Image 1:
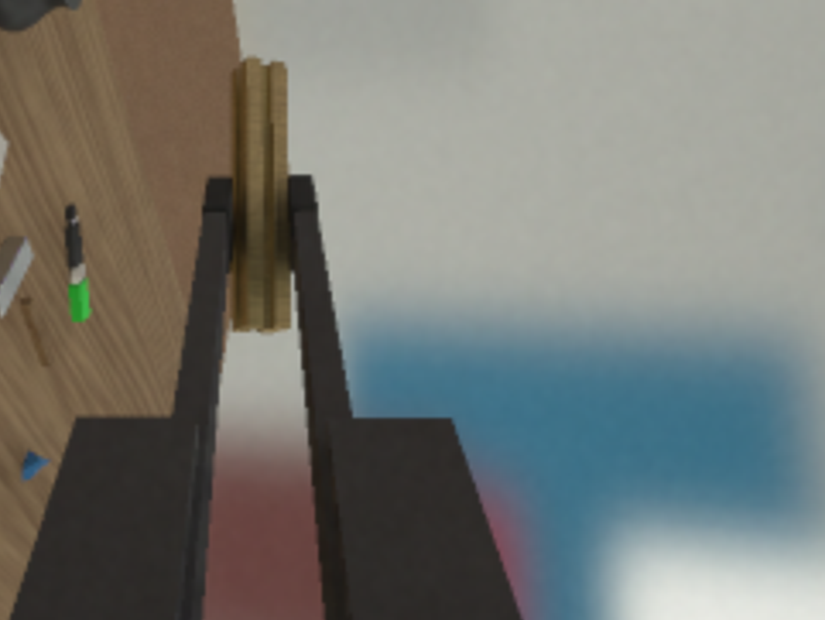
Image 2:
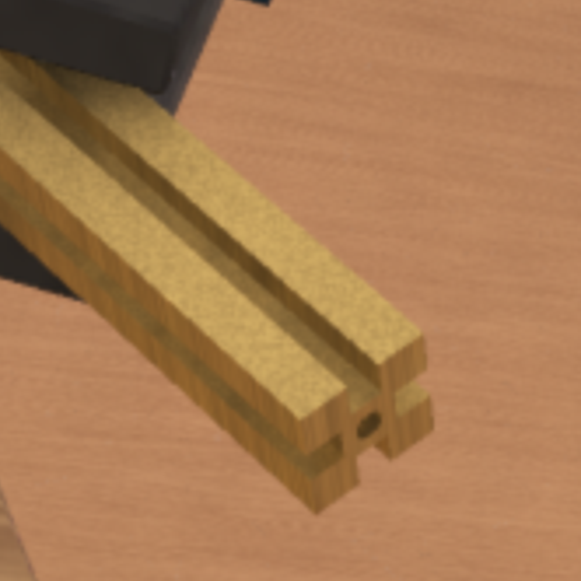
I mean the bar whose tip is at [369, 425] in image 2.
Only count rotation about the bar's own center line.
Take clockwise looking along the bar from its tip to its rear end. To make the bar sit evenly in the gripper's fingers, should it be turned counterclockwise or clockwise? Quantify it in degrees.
clockwise, 24°

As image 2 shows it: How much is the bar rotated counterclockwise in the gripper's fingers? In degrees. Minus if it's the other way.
24

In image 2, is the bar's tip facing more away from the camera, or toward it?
toward
